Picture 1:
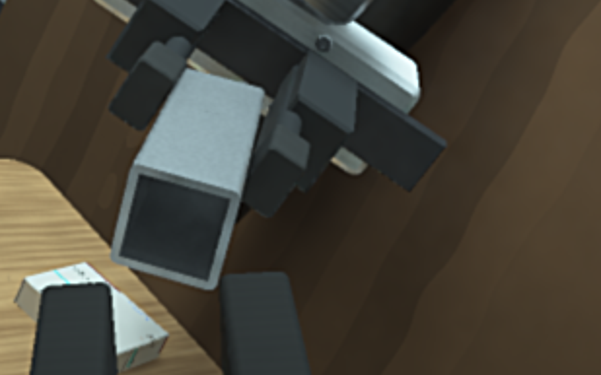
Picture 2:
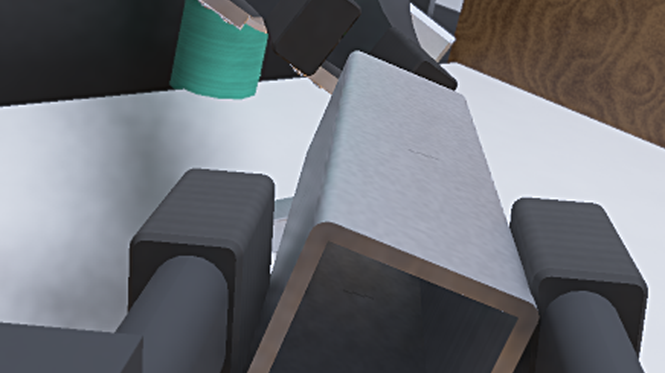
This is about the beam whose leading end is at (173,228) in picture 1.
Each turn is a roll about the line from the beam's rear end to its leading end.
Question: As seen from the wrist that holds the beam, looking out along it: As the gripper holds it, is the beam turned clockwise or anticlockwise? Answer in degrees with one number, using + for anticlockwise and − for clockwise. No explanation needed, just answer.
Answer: -19
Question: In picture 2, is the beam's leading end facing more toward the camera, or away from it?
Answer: Away
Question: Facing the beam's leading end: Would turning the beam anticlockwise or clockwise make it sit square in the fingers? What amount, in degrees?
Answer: Clockwise, 19 degrees
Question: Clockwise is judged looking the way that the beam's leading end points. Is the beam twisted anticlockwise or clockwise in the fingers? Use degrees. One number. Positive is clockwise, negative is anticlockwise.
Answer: 19
